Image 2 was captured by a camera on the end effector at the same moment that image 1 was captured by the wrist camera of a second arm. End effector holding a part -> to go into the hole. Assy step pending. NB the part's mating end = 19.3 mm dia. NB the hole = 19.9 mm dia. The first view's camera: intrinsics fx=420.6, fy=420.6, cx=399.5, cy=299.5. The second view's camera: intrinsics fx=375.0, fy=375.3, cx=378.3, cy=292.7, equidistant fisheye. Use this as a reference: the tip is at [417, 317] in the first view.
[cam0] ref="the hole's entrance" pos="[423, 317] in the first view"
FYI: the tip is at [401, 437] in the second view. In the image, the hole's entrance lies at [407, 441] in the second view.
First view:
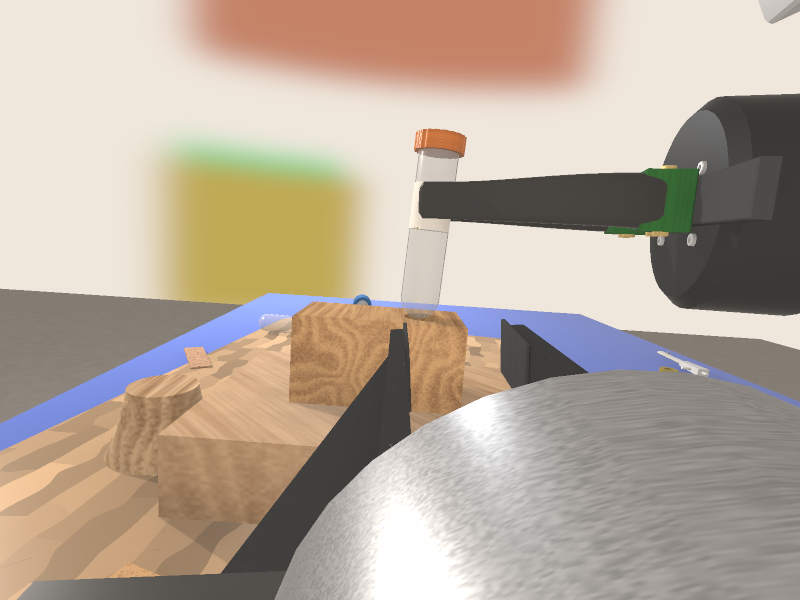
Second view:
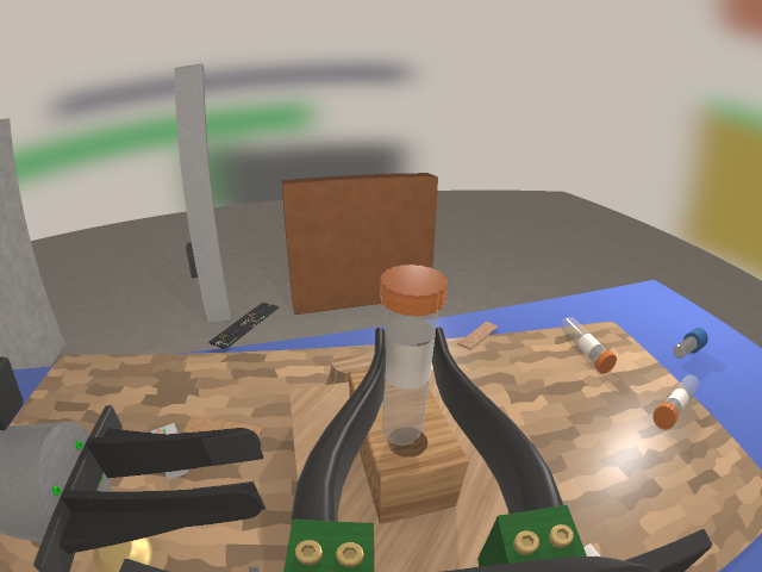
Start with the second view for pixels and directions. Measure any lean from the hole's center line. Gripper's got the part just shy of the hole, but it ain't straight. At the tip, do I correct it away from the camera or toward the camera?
Toward
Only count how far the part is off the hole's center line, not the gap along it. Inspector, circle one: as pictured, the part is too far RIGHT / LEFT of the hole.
Left
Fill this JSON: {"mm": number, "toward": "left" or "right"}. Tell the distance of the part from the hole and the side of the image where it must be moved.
{"mm": 3.3, "toward": "right"}
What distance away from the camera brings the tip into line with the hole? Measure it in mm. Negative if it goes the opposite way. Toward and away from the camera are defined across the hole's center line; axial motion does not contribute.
-2.3
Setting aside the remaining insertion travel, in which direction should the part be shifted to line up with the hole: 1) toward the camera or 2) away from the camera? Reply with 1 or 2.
1
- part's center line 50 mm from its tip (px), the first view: [430, 216]
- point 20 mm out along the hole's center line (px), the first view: [427, 278]
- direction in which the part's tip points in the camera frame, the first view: [-0.12, 0.98, 0.15]
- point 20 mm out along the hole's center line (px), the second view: [410, 413]
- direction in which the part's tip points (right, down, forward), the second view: [-0.02, 0.87, 0.49]
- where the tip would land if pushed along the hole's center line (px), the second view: [401, 437]
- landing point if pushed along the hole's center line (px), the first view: [417, 317]
